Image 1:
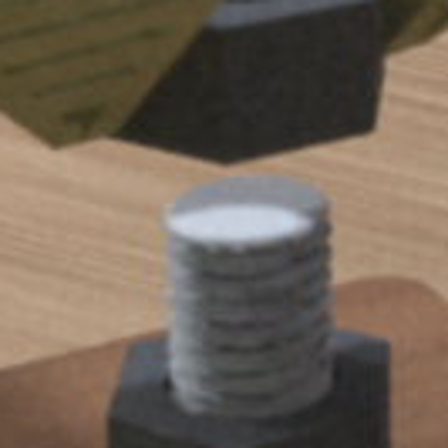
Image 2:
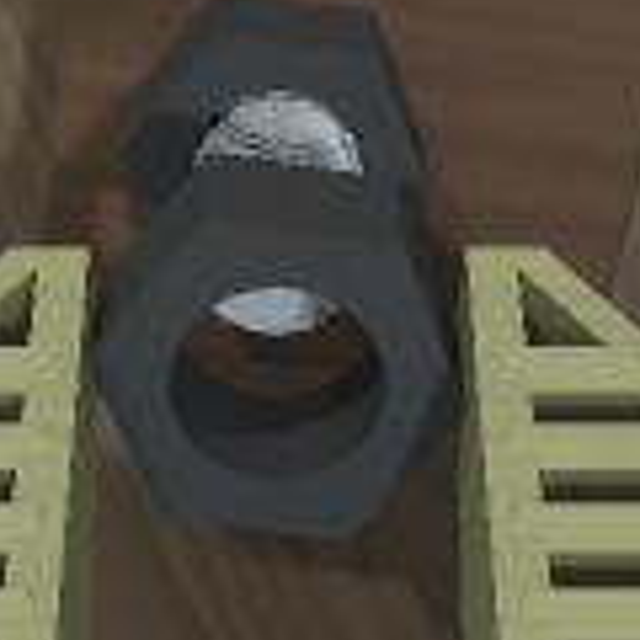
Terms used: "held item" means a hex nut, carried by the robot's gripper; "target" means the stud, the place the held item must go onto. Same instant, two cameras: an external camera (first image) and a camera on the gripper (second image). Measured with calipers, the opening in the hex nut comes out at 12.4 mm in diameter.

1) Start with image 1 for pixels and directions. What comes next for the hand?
It's lined up and straight, so guide it straight on.
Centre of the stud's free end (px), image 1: (247, 206)
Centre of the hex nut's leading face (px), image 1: (243, 105)
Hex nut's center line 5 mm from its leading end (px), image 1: (242, 40)
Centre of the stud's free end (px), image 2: (277, 257)
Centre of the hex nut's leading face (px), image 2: (277, 307)
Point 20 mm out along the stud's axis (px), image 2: (278, 407)
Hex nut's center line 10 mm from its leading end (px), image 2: (277, 385)
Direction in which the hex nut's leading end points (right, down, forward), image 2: [0.00, -0.48, 0.88]
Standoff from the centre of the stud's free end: 7.8 mm
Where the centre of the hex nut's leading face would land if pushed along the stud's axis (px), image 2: (277, 254)
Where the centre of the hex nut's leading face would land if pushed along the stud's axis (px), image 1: (246, 205)
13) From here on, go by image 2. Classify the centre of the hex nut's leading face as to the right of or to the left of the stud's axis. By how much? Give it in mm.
0.0 mm
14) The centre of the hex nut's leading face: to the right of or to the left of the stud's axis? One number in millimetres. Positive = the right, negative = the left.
0.0
